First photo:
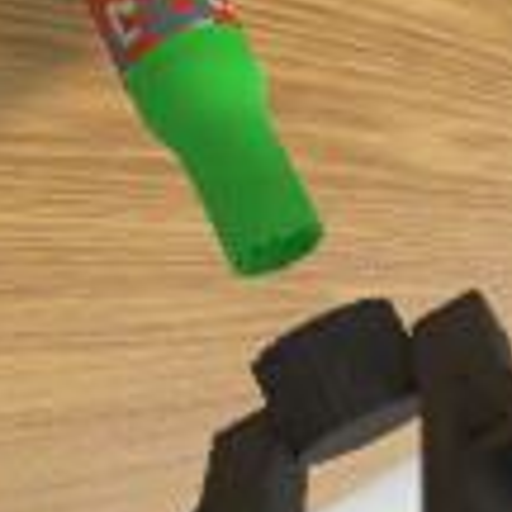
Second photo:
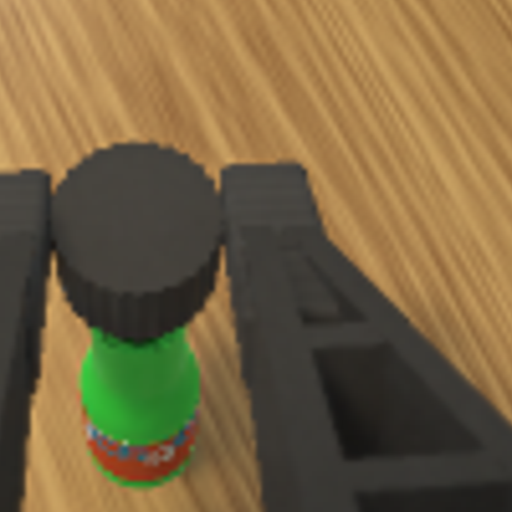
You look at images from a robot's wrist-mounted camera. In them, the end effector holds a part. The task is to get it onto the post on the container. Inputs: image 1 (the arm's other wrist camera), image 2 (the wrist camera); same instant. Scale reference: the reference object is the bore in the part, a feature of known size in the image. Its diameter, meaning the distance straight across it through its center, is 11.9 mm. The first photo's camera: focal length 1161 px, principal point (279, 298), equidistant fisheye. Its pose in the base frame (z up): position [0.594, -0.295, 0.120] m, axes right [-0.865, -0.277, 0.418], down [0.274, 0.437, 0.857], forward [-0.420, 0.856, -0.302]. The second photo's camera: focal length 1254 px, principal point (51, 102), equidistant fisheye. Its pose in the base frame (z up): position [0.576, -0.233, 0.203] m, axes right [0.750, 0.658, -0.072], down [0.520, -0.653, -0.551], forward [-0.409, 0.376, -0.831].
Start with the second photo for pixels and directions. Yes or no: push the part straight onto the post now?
Yes. It's lined up and straight, so push it straight on.
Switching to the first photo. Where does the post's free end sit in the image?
(280, 253)
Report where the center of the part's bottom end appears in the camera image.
(321, 337)
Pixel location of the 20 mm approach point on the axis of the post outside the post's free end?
(362, 417)
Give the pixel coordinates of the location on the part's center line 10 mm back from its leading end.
(363, 421)
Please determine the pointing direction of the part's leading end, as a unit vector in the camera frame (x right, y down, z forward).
[-0.42, -0.86, 0.30]
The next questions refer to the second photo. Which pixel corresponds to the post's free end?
(138, 307)
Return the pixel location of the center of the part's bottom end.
(137, 266)
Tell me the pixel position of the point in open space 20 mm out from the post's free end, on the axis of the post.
(136, 221)
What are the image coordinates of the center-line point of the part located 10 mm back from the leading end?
(136, 220)
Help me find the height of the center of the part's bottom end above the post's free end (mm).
10.4
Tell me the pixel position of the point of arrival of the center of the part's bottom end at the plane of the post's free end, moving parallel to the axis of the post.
(138, 308)
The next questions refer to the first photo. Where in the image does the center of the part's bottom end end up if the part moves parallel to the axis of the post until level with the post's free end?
(280, 253)
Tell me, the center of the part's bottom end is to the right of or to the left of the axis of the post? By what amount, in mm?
0.1 mm left
